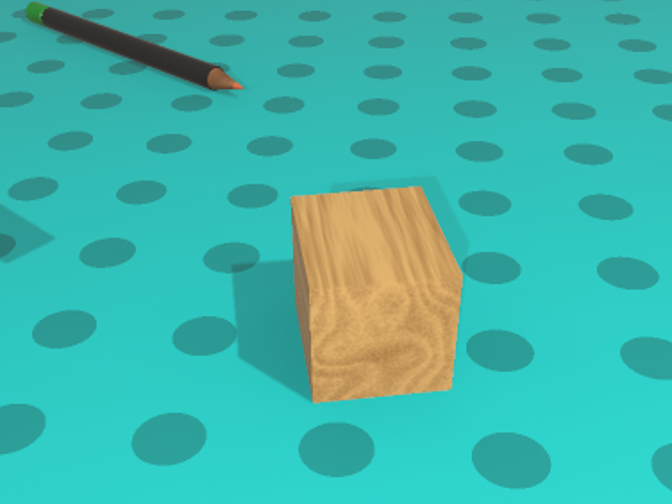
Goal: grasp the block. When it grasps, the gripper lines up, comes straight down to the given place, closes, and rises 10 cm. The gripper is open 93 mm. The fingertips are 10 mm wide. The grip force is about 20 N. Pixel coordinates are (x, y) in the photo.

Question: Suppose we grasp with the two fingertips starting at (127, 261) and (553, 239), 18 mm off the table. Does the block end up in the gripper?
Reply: Yes.
